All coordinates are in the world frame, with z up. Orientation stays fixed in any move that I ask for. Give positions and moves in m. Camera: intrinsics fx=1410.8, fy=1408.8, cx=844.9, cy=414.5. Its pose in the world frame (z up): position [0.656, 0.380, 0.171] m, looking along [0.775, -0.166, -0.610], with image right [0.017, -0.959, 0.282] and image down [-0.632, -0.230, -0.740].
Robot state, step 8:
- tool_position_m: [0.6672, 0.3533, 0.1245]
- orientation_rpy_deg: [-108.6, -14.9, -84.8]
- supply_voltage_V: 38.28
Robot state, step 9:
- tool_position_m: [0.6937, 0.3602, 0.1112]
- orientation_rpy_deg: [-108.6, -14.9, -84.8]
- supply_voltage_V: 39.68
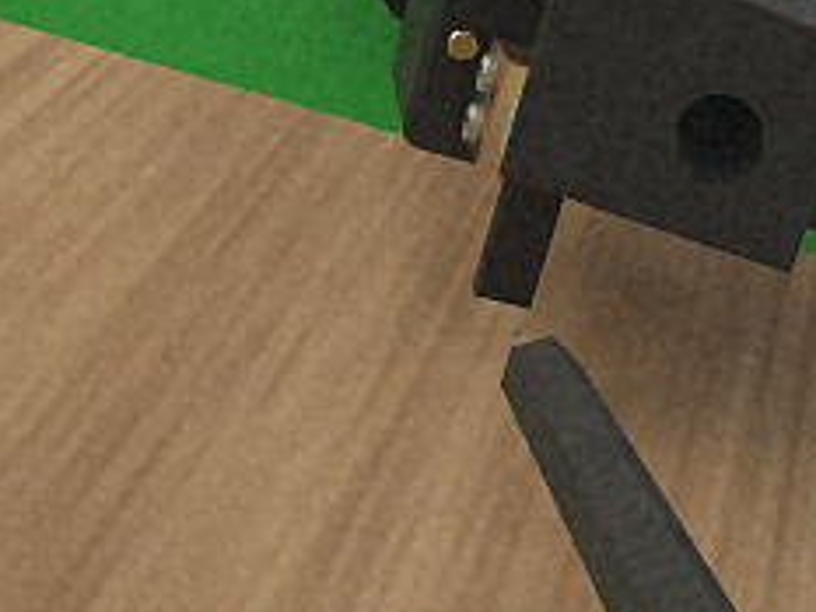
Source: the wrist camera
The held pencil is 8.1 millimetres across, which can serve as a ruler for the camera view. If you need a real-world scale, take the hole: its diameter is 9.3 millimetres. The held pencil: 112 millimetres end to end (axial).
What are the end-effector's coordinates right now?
[0.6937, 0.3602, 0.1112]
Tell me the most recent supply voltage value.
39.68 V
